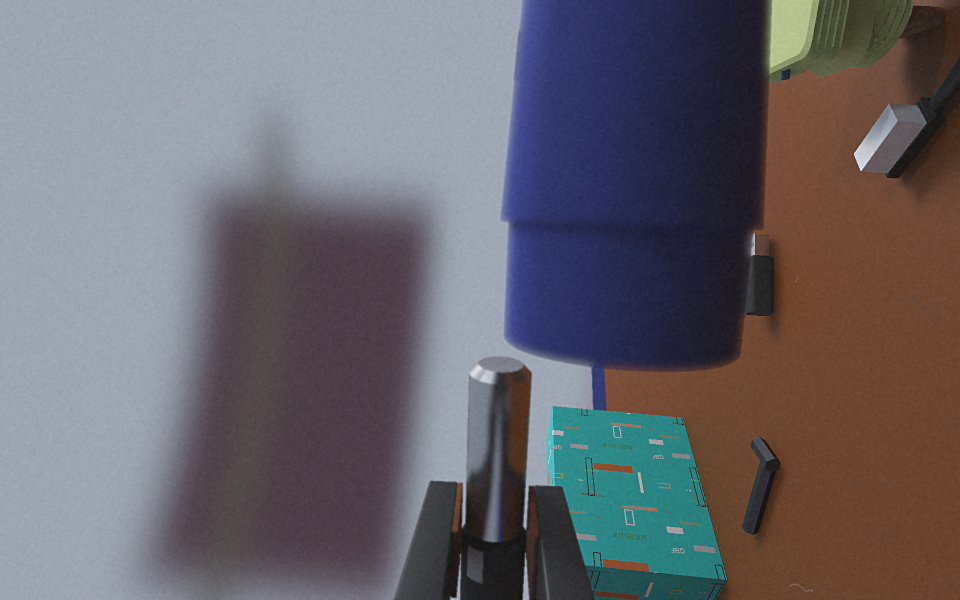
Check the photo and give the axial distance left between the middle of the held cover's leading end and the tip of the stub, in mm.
30 mm
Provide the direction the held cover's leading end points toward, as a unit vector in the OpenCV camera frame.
[-0.04, 0.99, 0.14]
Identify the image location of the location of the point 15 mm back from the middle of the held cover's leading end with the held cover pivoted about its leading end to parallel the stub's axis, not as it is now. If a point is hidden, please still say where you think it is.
(634, 157)
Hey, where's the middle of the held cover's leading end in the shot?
(616, 344)
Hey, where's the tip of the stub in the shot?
(500, 364)
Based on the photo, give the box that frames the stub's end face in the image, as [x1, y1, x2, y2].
[478, 356, 523, 372]
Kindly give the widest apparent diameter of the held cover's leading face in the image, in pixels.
236 px
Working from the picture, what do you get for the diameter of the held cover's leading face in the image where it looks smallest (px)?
44 px
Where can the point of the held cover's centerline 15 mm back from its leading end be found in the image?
(630, 159)
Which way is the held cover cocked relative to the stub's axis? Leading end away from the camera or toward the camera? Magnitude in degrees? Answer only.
toward, 7°
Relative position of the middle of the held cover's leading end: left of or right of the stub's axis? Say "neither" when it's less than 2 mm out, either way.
right
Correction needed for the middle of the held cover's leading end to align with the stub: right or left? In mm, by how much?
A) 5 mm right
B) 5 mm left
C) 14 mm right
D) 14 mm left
D
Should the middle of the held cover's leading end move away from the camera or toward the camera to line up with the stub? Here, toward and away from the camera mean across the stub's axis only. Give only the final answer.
away
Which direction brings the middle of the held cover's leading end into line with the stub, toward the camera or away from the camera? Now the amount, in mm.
away, 74 mm
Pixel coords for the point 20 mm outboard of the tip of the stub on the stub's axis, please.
(504, 275)
